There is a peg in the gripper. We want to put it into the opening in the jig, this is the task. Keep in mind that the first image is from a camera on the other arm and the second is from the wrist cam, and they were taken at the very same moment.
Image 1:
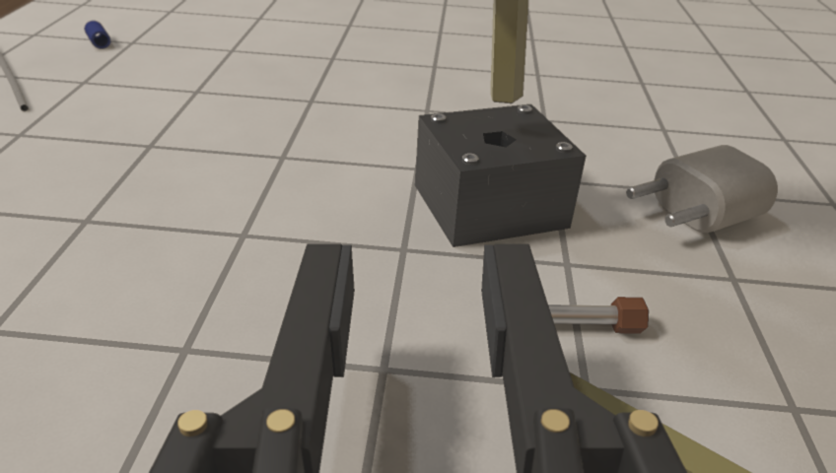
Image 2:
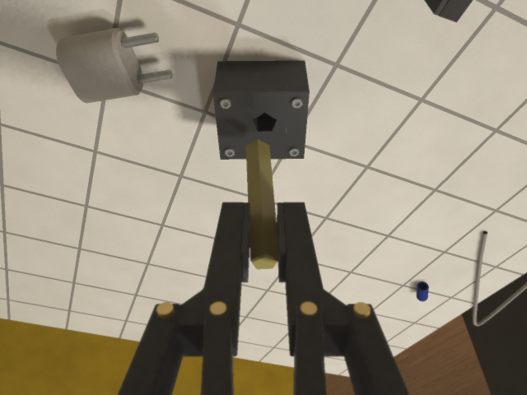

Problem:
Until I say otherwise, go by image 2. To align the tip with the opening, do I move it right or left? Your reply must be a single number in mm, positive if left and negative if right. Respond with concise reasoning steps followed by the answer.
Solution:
Tip at [257, 147], opening at [264, 123]
Gap along the axis ≈ 11.8 mm
Pushed straight in, it lands at [257, 132]
Its miss has a component of 6.9 px left
Scale that way ≈ 2.02 px/mm
Offset = 6.9 / 2.02 = 3.4 mm
Final answer: -3.4

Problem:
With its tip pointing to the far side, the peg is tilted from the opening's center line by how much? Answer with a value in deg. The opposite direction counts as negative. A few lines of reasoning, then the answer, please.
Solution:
If it were straight, the peg would be seen about 39° from end-on
It's seen about 44° from end-on
Its rear end leans 44 - 39 = 5° to the far side, so its tip points to the near side
Final answer: -5

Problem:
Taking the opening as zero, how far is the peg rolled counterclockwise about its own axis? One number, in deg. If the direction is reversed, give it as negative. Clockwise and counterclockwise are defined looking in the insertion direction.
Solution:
0

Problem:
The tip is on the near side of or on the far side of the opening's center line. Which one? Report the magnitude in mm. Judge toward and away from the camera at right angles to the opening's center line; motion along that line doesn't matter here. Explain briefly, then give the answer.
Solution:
Image 2: tip at [257, 147], opening at [264, 123]
Image 1: tip at [505, 98], opening at [498, 138]
Let g be the gap along the axis, d the offset away from image 2's camera, and s the offset to the right in image 2
s ≈ -3.4 mm
In image 2 it looks 11.4 mm out along the axis: 0.59 g + 0.81 d + 0.01 s = 11.4
In image 1 it looks 13.5 mm out along the axis: 0.89 g + 0.4 d - 0.2 s = 13.5
Solving: g = 12.0 mm, d = 5.4 mm
Final answer: far side, 5.4 mm

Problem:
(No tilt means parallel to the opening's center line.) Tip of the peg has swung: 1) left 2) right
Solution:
1

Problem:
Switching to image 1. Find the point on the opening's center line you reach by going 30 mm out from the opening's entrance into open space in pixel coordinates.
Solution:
[509, 52]

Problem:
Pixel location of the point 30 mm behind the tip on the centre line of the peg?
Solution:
[509, 7]

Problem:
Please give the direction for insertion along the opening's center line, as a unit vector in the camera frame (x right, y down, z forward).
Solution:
[-0.05, 0.81, 0.58]

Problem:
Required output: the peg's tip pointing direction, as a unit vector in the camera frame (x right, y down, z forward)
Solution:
[0.03, 0.85, 0.53]

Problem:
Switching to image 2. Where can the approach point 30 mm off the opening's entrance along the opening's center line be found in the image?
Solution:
[265, 163]

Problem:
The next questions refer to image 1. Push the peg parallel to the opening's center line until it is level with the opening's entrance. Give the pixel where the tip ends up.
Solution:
[501, 130]
